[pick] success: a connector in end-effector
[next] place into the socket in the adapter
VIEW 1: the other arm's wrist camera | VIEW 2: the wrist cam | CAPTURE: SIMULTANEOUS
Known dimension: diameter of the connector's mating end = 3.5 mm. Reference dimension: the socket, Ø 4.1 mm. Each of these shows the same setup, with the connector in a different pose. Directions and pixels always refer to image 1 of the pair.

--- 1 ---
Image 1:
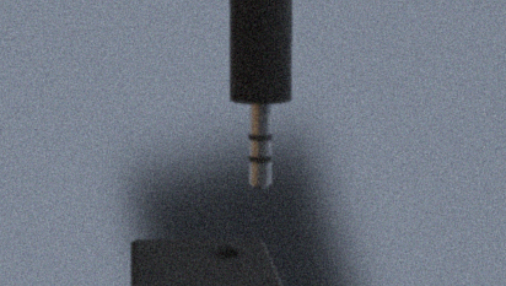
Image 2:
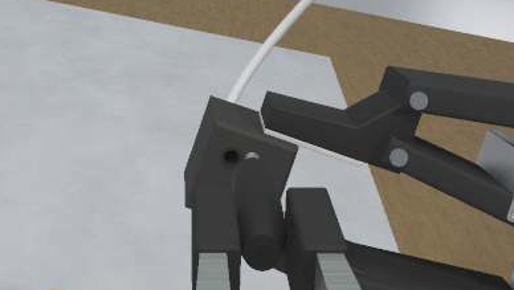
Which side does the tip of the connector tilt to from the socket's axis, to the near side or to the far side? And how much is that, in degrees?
3.6 degrees to the near side

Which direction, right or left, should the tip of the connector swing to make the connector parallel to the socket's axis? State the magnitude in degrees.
1.9 degrees left

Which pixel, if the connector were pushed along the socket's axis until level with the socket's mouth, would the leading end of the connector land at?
(257, 258)

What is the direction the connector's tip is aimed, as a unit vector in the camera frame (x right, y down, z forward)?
[0.04, 0.98, 0.20]

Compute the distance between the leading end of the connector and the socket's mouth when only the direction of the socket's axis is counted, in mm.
12.6

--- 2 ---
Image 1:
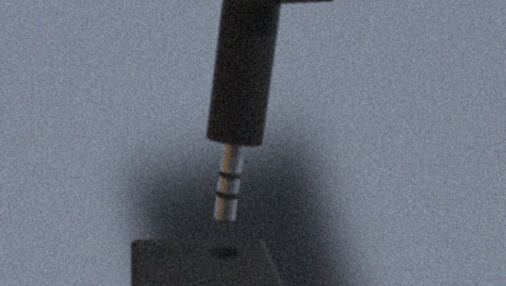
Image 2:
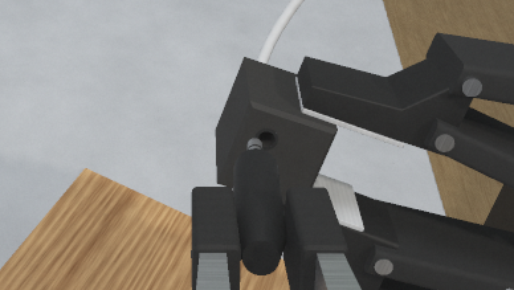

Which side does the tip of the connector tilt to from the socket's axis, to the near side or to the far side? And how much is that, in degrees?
5.8 degrees to the near side

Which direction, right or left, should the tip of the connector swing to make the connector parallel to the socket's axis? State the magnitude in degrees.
5.5 degrees right

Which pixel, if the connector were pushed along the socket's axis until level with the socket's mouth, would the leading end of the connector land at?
(223, 244)

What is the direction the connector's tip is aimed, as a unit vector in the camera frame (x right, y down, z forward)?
[-0.10, 0.98, 0.18]

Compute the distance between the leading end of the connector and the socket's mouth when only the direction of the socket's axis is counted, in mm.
4.5

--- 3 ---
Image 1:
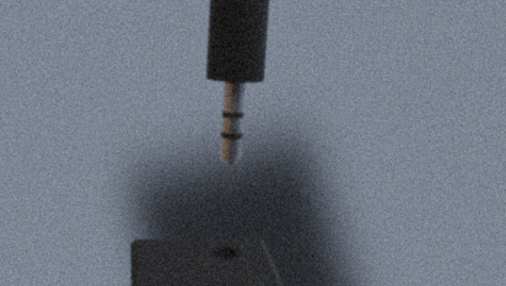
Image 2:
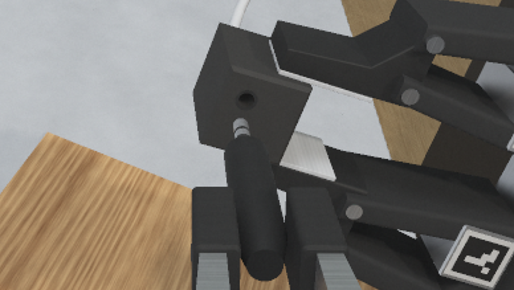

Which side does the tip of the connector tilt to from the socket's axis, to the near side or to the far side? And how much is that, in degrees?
4.0 degrees to the near side

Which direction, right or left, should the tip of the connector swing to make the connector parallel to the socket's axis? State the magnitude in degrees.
1.7 degrees right

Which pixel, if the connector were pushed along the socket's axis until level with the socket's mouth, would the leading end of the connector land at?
(227, 243)

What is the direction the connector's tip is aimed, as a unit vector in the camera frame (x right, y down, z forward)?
[-0.03, 0.98, 0.20]

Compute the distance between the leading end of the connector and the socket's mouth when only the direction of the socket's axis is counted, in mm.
14.7

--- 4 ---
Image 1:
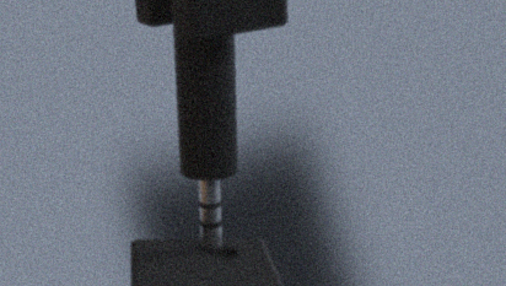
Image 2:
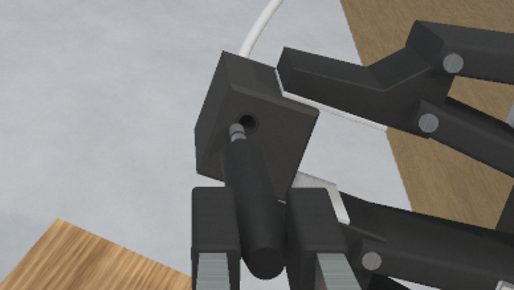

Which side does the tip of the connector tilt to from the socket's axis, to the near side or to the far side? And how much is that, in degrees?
3.0 degrees to the far side

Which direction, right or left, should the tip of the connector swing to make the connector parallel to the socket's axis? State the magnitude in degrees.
2.9 degrees left

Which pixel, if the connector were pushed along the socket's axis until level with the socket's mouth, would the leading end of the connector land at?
(211, 248)

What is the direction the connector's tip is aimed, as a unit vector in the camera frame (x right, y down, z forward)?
[0.07, 0.95, 0.30]

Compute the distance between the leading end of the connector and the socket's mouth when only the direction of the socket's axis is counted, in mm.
0.2

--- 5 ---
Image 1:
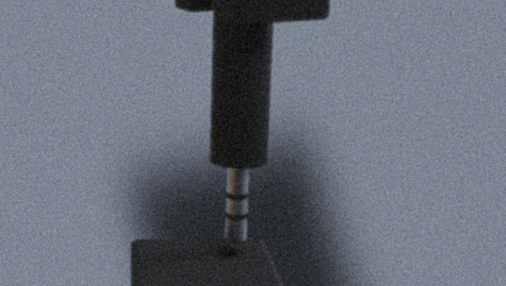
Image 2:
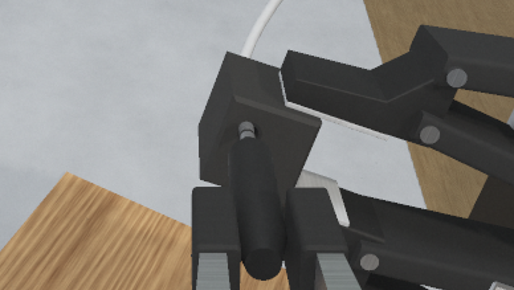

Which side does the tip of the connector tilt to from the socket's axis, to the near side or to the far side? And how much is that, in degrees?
1.6 degrees to the near side

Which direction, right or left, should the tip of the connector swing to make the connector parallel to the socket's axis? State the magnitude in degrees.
0.2 degrees right

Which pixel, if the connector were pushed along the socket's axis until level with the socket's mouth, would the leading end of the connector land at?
(235, 248)

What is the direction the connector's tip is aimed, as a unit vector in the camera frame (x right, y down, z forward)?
[0.01, 0.97, 0.24]

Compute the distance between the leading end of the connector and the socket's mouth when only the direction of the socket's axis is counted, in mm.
1.5
